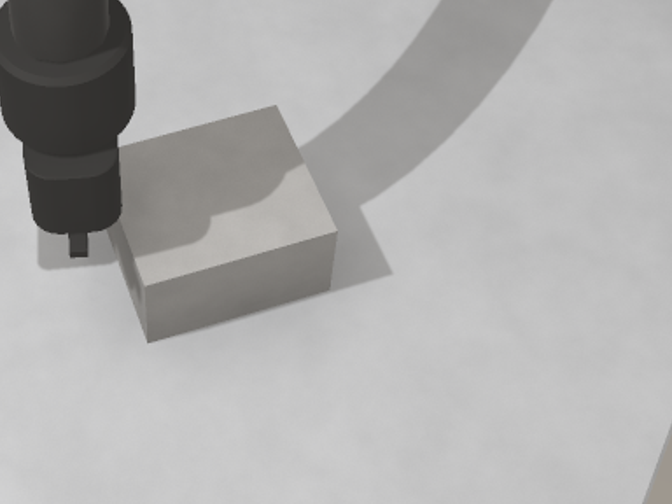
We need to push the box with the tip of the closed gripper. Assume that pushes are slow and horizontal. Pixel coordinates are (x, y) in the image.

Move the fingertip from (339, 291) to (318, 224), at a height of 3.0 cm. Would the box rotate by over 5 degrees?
Yes
